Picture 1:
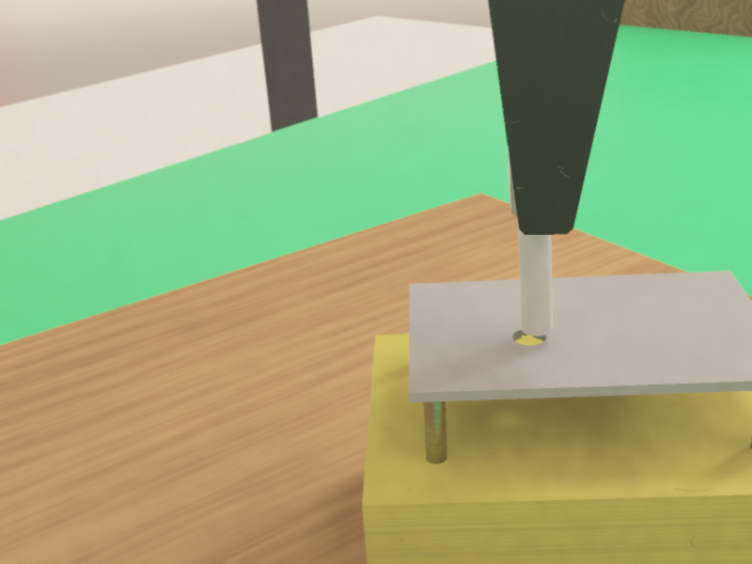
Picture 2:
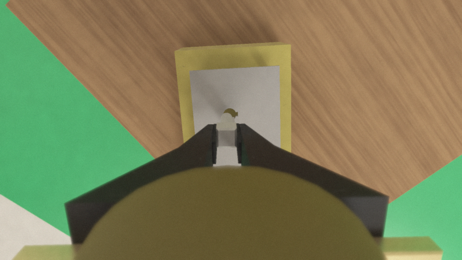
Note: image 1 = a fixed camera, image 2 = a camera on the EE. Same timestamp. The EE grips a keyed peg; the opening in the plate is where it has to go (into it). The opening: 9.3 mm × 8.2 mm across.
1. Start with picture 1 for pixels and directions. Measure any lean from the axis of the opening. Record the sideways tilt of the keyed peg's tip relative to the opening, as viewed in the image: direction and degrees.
Right, 2°
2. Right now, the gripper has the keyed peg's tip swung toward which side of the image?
Right
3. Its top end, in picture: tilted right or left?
left
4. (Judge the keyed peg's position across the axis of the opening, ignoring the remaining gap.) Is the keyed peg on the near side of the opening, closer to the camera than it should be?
Yes
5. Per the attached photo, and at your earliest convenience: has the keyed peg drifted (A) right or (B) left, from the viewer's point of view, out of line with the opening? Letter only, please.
A
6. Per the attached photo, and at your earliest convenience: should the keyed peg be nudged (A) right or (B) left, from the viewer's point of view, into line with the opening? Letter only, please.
B
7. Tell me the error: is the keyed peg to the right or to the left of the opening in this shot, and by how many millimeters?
To the right, 1.8 millimeters
